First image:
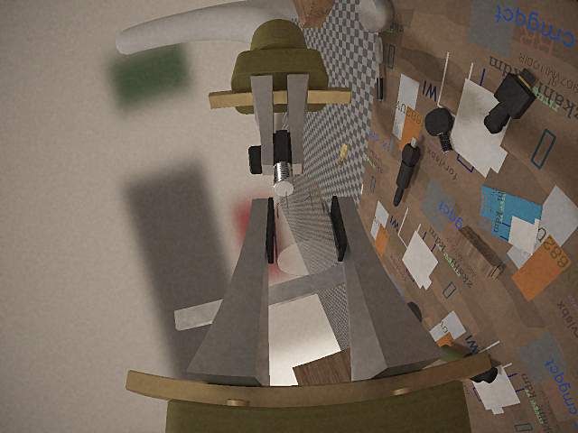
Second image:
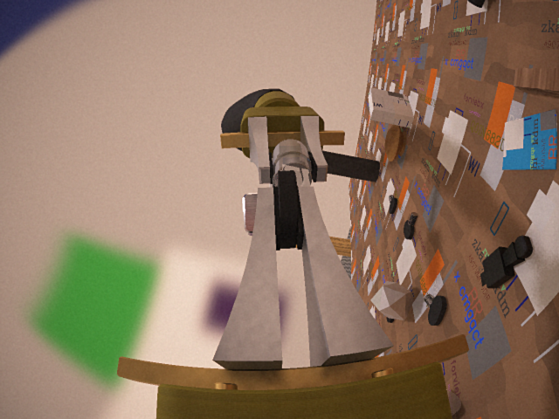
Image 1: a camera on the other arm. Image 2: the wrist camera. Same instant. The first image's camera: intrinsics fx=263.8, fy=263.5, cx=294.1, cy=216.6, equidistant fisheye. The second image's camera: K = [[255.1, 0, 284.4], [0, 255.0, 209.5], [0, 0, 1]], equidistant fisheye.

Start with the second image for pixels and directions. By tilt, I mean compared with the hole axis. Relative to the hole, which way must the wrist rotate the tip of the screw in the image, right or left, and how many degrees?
Right, 2.0 degrees
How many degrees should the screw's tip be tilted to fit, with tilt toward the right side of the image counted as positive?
2.0°
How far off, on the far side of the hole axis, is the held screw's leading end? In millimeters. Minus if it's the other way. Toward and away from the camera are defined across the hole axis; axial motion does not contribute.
-5.3
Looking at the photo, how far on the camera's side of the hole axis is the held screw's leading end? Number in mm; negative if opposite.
+5.3
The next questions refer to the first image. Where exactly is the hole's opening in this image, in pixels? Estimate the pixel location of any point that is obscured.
(297, 192)
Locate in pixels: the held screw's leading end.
(283, 189)
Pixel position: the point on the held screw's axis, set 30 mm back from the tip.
(282, 154)
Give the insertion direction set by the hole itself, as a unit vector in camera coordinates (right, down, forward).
[0.09, 0.72, -0.69]
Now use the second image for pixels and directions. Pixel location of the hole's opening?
(293, 180)
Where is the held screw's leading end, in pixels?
(282, 179)
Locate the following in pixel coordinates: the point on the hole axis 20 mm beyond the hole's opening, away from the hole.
(296, 200)
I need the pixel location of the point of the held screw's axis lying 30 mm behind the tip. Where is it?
(287, 215)
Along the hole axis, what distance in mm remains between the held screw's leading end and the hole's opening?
8.4 mm
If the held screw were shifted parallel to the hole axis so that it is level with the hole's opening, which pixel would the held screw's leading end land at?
(282, 171)
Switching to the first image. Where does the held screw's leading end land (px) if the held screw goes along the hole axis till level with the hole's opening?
(285, 201)
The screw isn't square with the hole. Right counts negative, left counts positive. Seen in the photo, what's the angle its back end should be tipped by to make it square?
2.0°
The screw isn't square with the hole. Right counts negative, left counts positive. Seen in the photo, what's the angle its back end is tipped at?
-2.0°
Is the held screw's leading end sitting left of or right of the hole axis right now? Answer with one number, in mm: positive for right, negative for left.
-5.9
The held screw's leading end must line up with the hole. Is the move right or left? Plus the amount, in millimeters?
right, 5.9 mm
